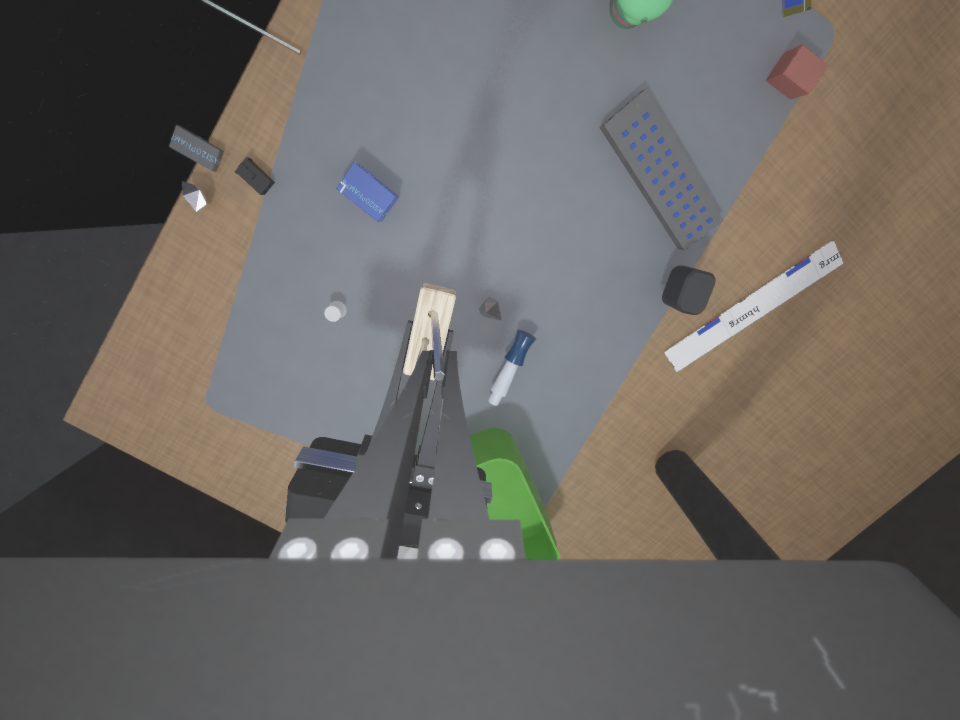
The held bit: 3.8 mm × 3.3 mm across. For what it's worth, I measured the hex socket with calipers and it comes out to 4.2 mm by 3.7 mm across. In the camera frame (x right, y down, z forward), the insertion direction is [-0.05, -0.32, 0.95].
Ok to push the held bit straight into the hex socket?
Not yet. Swing the held bit's tail end 4.1° left, pivoting on its tip. Move the held bit 2.1 mm left and 2.5 mm down in the image. Then slide it straight in.
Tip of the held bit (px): (434, 314)
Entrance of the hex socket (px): (431, 314)
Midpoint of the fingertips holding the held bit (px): (439, 354)
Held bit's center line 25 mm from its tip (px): (435, 327)
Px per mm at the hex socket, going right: 1.9

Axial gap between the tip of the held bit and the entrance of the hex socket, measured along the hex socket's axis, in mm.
Hard to tell when looking along the axis: about 0 to 17 mm. A side view would help.
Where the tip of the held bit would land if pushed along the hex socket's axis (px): (435, 309)
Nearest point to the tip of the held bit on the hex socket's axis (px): (430, 318)
